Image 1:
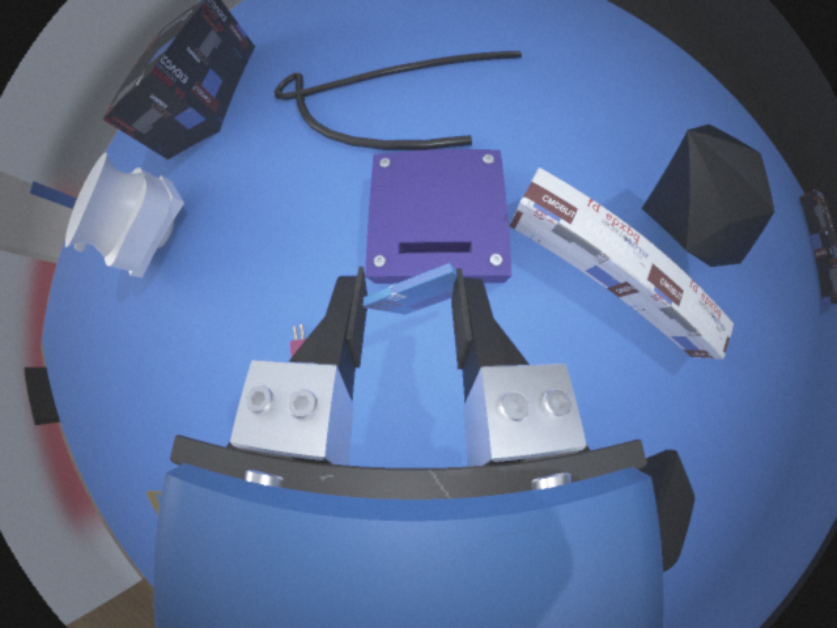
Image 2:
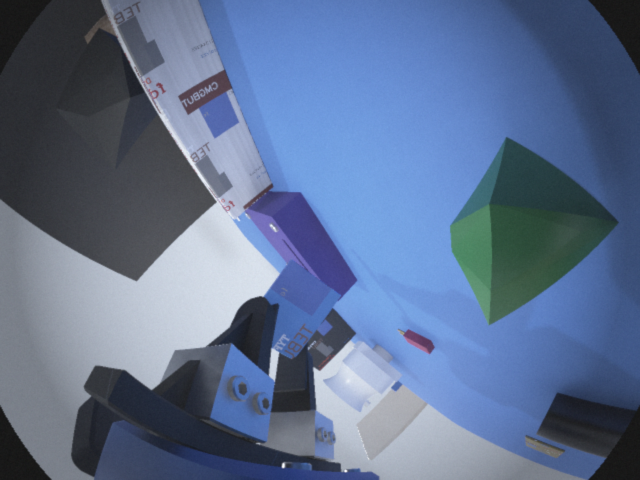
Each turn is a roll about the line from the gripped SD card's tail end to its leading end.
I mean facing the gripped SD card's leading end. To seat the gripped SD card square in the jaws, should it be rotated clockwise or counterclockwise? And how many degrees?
18 deg counterclockwise

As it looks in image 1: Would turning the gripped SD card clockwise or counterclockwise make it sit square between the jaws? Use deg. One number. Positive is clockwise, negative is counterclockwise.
18

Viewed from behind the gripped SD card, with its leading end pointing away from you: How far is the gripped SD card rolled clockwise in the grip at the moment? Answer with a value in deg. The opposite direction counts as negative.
-18
